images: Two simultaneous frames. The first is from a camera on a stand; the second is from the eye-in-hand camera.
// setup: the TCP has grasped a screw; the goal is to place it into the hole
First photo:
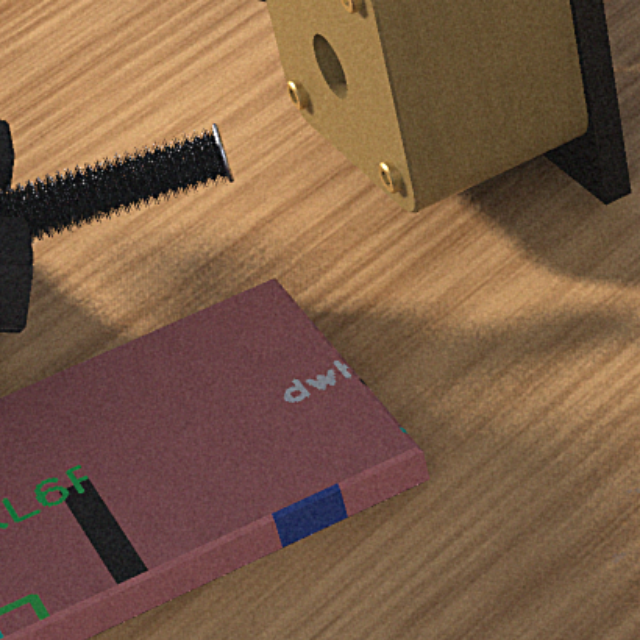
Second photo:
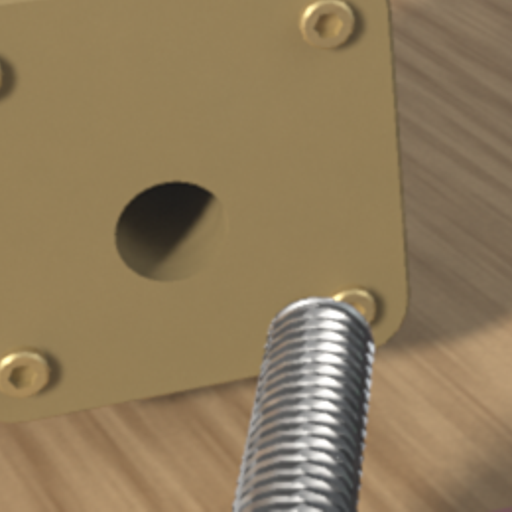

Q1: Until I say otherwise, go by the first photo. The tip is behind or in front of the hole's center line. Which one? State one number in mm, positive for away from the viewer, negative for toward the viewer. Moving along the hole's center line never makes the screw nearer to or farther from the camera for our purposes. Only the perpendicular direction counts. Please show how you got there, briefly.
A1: The first photo: tip at (225, 152), hole at (330, 66)
The second photo: tip at (321, 339), hole at (172, 231)
Let g be the gap along the axis, d the offset away from the first photo's camera, and s the offset downward in the first photo
s ≈ 4.4 mm
In the first photo it looks 16.4 mm out along the axis: 0.95 g + 0.3 d = 16.4
In the second photo it looks 8.5 mm across the axis (right is positive): -0.9 d + 0.44 s = 8.5
Solving: g = 19.6 mm, d = -7.3 mm
Answer: -7.3
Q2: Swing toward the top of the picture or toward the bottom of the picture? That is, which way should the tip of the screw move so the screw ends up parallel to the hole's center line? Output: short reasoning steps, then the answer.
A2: Tip at (225, 152)
20 mm back along its center line: (73, 198)
If it were straight, that would be at (83, 216)
The difference has a component of 20.5 px toward the top of the picture
At about 8.15 px/mm, that's 20.5 / 8.15 = 2.5 mm
Its rear end leans asin(2.5 / 20) = 7° that way, so its tip points toward the bottom of the picture
Answer: Up
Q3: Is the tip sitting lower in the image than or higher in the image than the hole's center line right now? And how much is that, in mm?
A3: Lower, 4.4 mm
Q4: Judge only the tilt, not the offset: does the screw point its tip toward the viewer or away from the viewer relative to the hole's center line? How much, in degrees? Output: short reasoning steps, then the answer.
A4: If it were straight, the screw would be seen about 75° from end-on
It's seen about 90° from end-on
Its rear end leans 90 - 75 = 15° away from the viewer, so its tip points toward the viewer
Answer: Toward, 15°
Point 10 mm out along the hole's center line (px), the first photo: (263, 97)
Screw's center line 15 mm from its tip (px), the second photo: (300, 476)
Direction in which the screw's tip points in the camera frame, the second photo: [0.00, -0.41, 0.91]
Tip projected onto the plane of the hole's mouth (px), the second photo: (275, 212)
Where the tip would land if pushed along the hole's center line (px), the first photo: (359, 91)
